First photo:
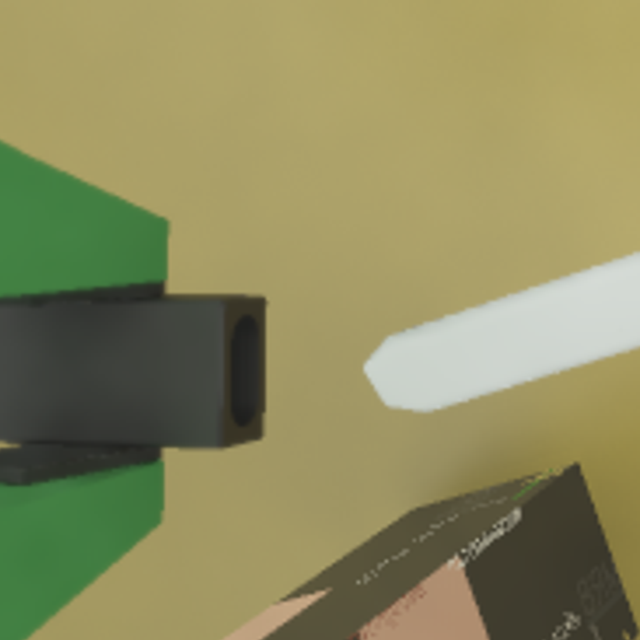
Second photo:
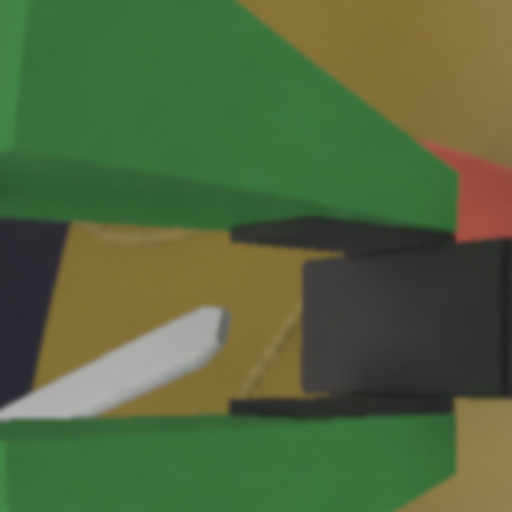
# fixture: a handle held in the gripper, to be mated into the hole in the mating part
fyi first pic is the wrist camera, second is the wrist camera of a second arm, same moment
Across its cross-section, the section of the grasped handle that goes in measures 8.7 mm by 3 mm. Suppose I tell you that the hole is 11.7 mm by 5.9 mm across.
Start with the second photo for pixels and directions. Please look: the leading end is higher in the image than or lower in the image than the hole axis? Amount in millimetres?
higher, 0.8 mm
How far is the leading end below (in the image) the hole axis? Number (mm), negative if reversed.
-0.8
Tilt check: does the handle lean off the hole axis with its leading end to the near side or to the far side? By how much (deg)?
far side, 17°
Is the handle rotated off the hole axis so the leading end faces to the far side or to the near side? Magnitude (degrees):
far side, 17°
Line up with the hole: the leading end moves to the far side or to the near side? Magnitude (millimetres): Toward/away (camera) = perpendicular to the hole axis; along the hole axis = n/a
far side, 5.5 mm
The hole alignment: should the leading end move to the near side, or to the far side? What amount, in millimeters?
far side, 5.5 mm
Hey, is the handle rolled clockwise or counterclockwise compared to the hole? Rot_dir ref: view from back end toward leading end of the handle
counterclockwise
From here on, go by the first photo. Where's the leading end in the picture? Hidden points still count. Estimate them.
(379, 383)
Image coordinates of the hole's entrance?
(245, 370)
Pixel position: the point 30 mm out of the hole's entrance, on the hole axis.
(516, 376)
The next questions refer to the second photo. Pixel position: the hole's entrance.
(333, 327)
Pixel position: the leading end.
(223, 326)
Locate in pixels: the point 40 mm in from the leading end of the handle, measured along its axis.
(49, 410)
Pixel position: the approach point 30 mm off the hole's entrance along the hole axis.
(217, 333)
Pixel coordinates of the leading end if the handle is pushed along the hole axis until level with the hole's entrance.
(294, 322)
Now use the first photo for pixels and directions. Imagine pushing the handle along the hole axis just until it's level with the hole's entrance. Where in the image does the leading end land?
(217, 379)
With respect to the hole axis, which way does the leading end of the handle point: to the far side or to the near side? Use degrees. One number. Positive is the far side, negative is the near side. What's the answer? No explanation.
18
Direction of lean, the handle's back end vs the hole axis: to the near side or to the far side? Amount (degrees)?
near side, 18°
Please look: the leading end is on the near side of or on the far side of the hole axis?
near side
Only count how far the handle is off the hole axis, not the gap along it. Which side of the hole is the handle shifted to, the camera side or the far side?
The camera side, 5.5 mm.
